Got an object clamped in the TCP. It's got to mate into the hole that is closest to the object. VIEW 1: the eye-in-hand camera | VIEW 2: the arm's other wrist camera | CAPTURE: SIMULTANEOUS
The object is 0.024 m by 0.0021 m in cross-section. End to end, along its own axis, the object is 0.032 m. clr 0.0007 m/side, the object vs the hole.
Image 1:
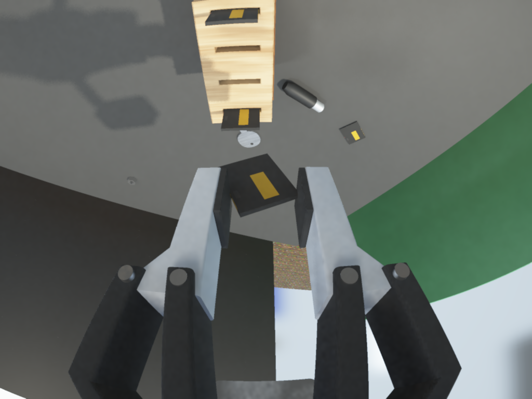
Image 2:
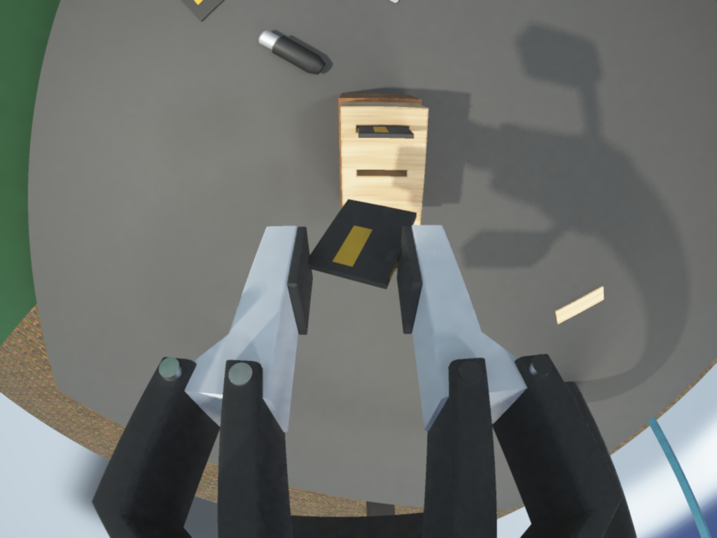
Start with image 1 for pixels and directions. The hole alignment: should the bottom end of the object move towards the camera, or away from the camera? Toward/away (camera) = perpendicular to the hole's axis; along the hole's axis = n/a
Towards
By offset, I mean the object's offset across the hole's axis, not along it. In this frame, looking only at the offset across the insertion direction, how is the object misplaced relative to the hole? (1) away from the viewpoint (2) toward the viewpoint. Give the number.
1
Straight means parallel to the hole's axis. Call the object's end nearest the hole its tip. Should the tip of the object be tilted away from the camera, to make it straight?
No
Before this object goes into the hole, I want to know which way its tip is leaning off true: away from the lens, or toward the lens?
Away from the lens
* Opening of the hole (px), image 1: x=239, y=82
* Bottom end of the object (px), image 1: x=243, y=161
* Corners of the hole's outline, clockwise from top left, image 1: x=218, y=80, x=260, y=79, x=260, y=83, x=219, y=85
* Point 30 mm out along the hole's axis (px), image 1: x=236, y=111
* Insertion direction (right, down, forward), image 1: [-0.01, -0.84, 0.53]
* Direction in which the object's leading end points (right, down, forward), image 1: [-0.39, -0.61, 0.69]
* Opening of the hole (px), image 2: x=381, y=173
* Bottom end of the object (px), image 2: x=381, y=207
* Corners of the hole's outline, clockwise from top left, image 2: x=356, y=169, x=407, y=170, x=406, y=176, x=356, y=176
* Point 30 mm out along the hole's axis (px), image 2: x=387, y=193
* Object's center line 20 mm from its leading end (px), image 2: x=360, y=246
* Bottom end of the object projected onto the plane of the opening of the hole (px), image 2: x=372, y=161
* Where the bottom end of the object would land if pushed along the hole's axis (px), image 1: x=247, y=89
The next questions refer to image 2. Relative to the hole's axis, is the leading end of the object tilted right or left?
Right
